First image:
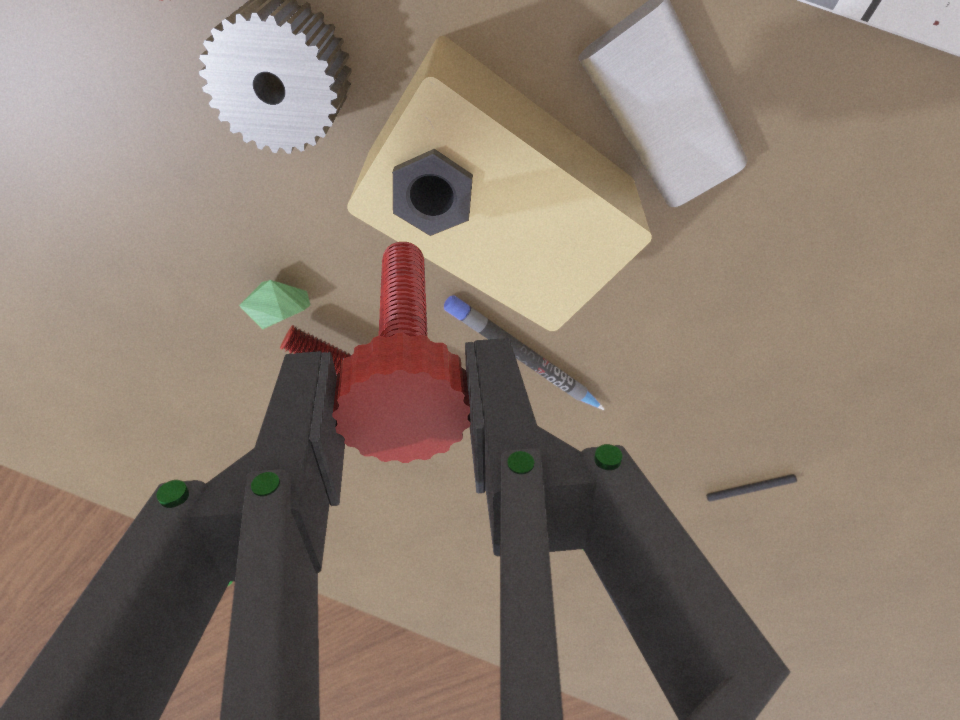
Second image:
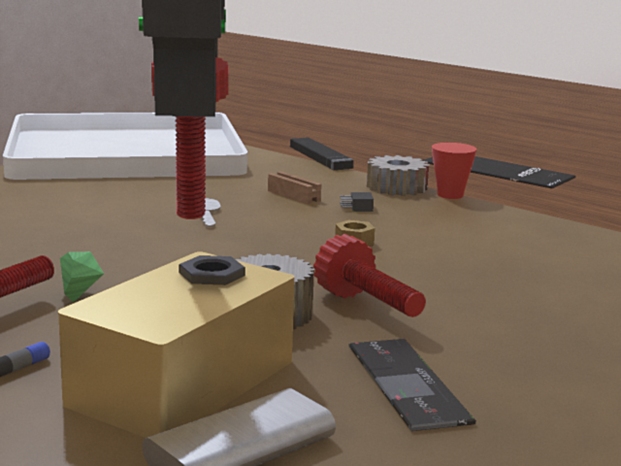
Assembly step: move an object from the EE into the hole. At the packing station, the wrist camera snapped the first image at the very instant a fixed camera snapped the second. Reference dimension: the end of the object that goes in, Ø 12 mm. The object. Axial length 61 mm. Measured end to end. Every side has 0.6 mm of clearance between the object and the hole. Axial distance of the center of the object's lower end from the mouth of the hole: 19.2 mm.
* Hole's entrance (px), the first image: (431, 197)
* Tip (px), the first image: (403, 258)
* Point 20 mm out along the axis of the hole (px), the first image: (424, 233)
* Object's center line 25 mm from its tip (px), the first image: (403, 312)
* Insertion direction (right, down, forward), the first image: [0.04, -0.68, 0.73]
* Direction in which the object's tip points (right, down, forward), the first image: [-0.09, -0.67, 0.73]
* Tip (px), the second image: (190, 213)
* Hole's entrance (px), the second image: (212, 265)
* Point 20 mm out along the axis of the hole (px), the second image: (212, 217)
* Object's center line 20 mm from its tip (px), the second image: (190, 167)
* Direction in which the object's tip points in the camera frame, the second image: [-0.04, 0.90, 0.43]
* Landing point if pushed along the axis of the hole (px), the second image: (191, 259)
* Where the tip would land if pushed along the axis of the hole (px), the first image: (411, 223)
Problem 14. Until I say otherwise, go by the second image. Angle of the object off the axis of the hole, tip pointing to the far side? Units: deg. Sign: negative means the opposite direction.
7.5
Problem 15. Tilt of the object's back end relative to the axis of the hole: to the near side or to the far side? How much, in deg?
7.5° to the near side
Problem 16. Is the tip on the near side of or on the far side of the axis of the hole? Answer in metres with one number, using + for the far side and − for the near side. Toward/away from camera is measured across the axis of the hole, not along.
0.0070
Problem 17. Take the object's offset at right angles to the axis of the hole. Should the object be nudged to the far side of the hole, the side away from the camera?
No
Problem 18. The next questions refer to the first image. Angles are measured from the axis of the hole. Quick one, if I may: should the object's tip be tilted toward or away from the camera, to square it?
Toward
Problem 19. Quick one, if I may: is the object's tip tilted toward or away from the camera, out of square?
Away
